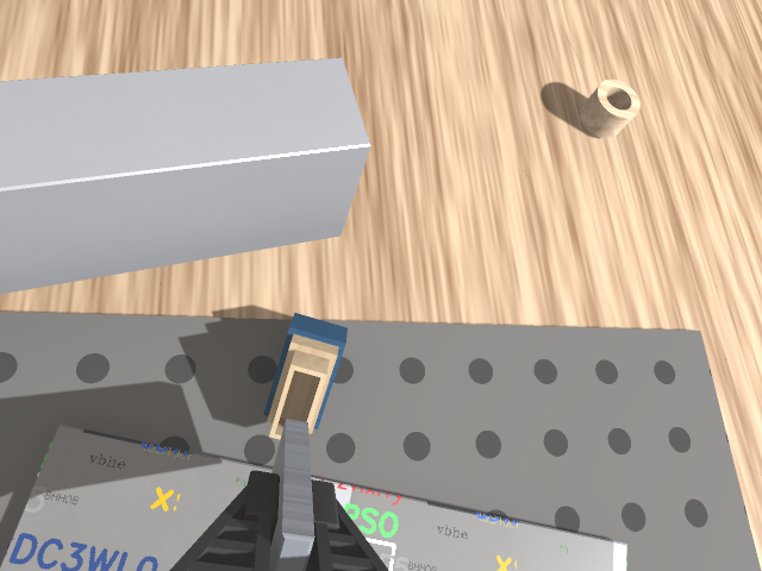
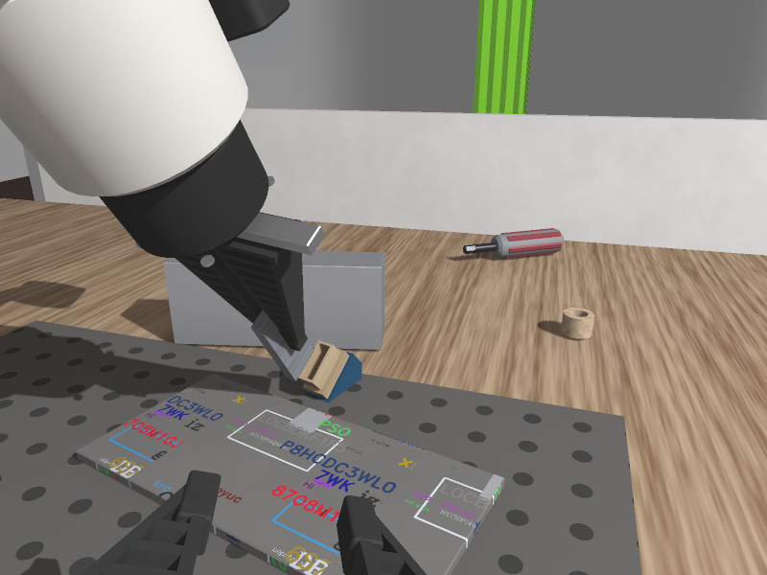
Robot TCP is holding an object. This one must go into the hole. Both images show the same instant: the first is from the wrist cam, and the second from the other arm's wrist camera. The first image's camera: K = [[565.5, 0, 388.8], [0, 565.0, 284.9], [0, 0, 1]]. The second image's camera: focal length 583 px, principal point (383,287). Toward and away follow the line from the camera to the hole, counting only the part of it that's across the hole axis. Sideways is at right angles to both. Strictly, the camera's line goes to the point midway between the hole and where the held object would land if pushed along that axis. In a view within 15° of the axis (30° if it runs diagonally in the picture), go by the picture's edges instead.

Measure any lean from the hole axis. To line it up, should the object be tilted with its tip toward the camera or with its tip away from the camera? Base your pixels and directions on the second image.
Tilt it 3° with its tip toward the camera.
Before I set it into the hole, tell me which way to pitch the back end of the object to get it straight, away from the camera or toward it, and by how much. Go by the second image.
Away from the camera by 3°
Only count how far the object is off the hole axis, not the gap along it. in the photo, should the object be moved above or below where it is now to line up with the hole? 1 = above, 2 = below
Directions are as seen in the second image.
1
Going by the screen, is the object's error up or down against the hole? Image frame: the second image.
The error is down on the screen.
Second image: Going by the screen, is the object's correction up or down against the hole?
The correction is up on the screen.
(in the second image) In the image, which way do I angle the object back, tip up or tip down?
Tip up
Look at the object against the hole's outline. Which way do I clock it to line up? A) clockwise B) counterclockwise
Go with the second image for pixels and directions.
A
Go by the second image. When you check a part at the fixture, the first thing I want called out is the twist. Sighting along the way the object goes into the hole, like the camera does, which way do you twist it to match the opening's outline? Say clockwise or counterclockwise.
clockwise
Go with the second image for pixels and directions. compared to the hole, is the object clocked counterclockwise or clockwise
counterclockwise
